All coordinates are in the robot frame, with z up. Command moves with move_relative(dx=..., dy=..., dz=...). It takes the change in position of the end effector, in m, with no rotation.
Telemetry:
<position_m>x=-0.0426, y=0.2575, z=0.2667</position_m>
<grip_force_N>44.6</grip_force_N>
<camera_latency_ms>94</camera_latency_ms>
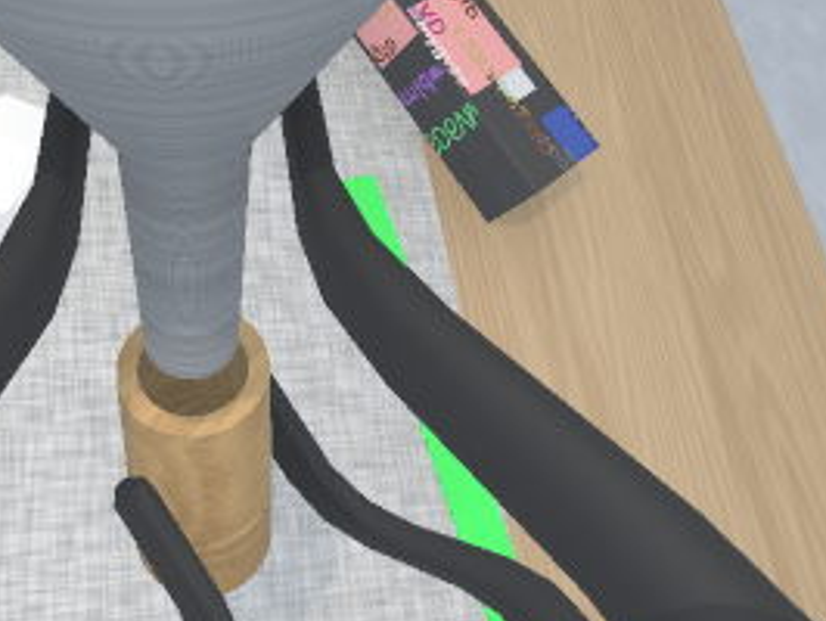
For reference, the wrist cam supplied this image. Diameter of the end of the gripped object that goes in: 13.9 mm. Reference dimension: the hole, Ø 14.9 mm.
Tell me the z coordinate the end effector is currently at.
0.2667
